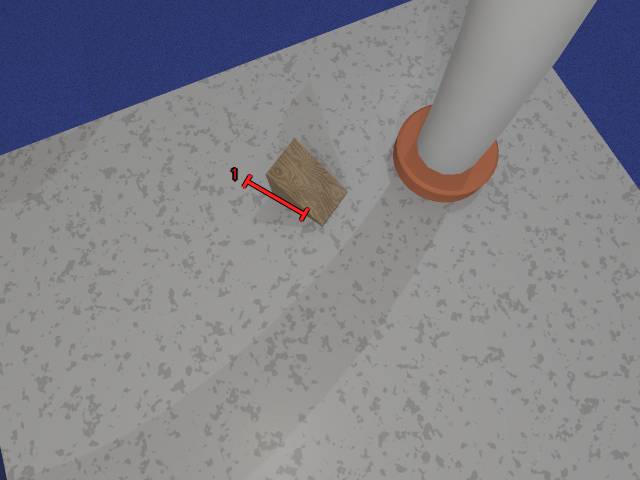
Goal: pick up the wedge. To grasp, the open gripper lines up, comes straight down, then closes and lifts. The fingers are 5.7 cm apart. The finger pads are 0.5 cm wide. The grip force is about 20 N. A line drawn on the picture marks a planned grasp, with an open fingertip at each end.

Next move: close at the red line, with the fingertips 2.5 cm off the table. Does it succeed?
No
